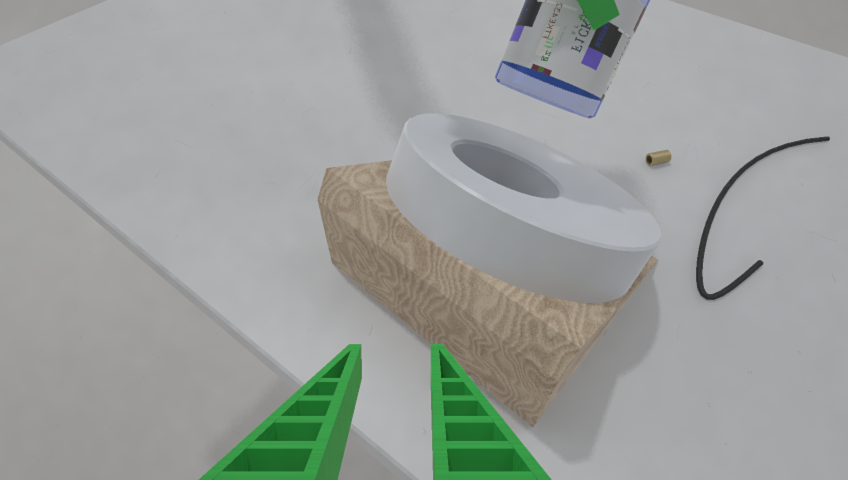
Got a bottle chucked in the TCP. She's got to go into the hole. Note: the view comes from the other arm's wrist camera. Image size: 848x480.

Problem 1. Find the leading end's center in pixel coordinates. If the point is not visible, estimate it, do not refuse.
(542, 100)

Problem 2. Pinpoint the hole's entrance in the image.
(507, 167)

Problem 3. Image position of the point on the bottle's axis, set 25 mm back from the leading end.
(562, 56)

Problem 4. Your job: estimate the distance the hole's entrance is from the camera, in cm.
31.4 cm

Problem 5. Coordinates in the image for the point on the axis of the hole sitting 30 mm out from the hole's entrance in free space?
(529, 121)

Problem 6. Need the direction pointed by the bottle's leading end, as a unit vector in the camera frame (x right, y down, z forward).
[-0.35, 0.89, 0.29]

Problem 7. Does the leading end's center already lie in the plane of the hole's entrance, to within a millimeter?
no

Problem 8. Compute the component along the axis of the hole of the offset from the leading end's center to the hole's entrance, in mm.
43.8

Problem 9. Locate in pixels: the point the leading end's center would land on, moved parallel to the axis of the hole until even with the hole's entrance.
(510, 168)

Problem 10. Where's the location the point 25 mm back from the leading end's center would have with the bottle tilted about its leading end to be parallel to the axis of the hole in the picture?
(563, 56)

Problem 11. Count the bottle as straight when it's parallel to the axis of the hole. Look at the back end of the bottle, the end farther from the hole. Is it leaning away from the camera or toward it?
Away

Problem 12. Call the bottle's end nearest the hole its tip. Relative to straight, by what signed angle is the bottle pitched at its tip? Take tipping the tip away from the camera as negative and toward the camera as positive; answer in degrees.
+10°

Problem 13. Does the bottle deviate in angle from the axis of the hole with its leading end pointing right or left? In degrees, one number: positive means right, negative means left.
2
